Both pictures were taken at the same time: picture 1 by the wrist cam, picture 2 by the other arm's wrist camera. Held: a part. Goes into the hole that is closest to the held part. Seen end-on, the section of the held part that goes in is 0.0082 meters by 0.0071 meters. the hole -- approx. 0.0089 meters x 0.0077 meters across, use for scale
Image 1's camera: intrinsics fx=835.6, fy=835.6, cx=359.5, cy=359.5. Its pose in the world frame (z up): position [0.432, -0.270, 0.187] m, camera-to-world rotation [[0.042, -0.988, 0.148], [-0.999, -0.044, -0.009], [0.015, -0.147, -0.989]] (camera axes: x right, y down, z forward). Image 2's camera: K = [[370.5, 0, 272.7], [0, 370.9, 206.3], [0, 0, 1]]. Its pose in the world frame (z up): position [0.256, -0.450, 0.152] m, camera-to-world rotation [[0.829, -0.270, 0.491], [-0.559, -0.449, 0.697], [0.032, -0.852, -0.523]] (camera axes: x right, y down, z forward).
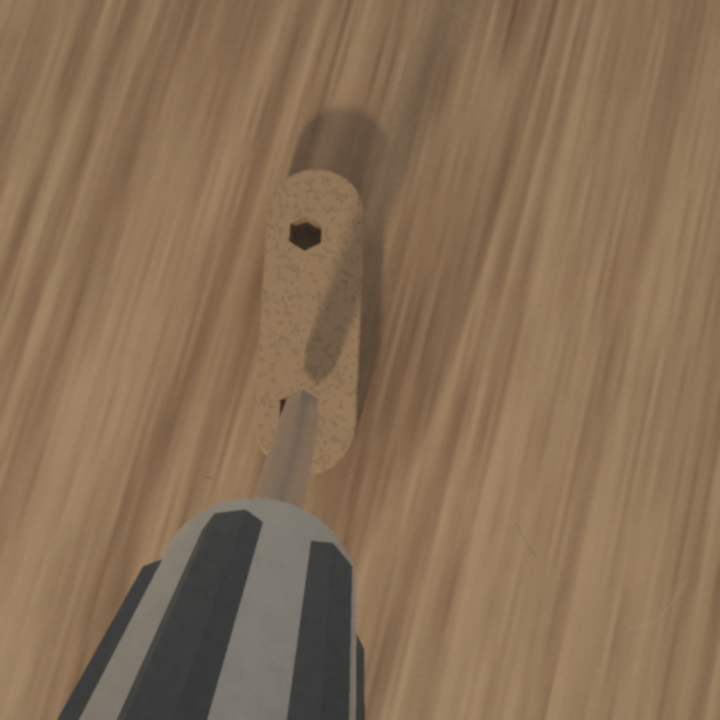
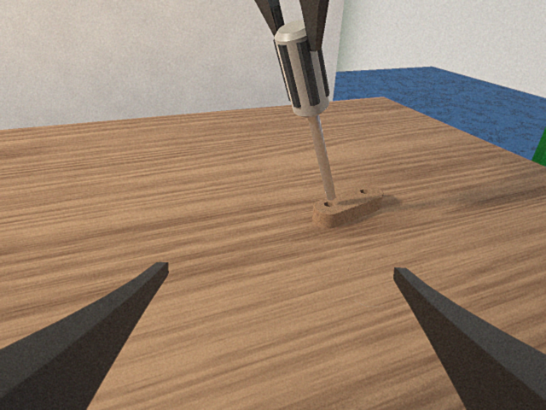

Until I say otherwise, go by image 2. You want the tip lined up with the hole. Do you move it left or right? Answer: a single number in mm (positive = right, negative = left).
-2
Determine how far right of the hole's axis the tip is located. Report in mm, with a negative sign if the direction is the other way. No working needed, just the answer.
2
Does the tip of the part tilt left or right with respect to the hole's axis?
right
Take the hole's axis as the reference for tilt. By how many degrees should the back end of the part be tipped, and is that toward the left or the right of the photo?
14°, toward the right.
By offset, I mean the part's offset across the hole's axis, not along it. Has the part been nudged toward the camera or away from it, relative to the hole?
Toward it
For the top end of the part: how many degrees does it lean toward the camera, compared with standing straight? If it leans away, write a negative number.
+15°
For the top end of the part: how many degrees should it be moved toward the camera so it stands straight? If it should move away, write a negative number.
-15°
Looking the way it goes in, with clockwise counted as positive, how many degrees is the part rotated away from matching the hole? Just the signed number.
-3
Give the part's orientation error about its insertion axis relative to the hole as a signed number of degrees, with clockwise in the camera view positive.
-3°
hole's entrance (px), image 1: (296, 409)
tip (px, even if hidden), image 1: (302, 406)
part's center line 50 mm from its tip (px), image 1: (282, 486)
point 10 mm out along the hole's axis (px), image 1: (293, 405)
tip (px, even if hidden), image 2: (331, 197)
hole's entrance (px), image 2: (328, 204)
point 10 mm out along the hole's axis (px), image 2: (329, 193)
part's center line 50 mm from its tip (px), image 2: (320, 149)
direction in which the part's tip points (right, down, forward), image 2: [0.26, 0.70, 0.66]
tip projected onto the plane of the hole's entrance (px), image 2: (330, 205)
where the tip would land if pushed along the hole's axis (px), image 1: (304, 409)
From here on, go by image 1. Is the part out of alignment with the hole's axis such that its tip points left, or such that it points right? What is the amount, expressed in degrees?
right, 1 degree
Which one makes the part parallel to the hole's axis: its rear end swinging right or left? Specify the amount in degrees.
right, 1 degree
